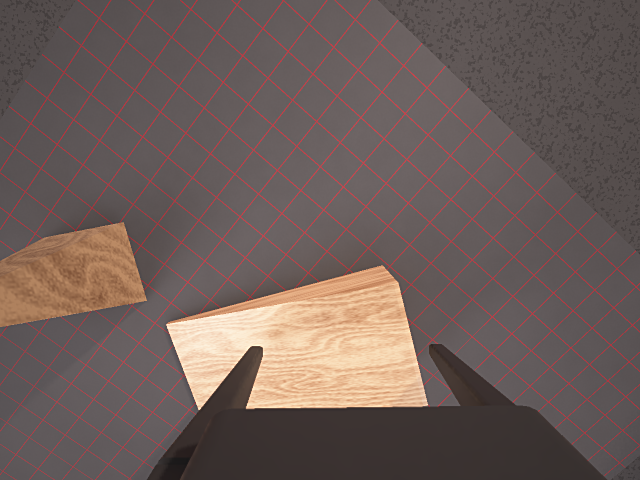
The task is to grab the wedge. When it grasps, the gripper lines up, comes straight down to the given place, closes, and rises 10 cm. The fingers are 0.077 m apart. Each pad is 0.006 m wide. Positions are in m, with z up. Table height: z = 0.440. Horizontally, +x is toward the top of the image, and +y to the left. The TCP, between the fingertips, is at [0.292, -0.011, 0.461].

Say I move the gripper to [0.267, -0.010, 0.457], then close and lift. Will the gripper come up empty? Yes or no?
Yes
